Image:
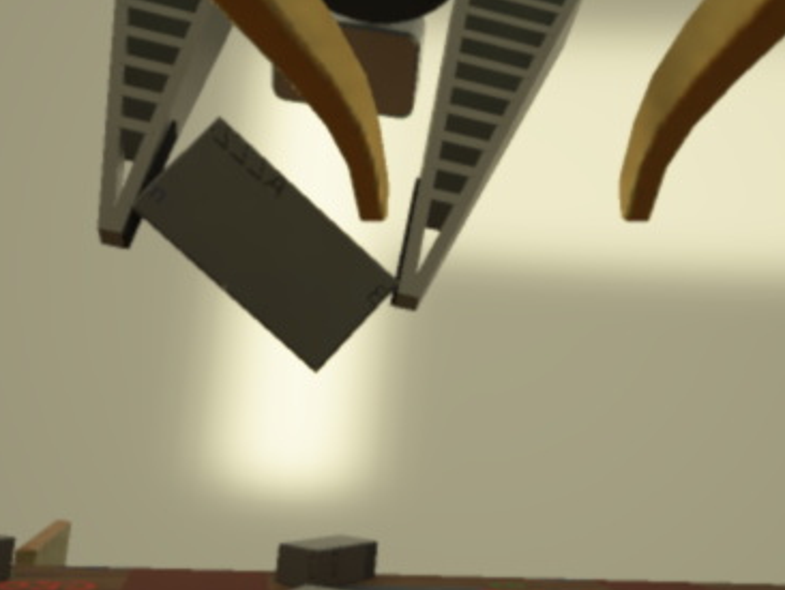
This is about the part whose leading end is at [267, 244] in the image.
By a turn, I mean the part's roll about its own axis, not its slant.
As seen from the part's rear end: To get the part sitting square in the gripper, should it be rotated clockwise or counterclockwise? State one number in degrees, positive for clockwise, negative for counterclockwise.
30
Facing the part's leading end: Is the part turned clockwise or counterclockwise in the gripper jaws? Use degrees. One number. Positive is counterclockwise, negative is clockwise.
-30
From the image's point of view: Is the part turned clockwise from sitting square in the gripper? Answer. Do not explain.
yes
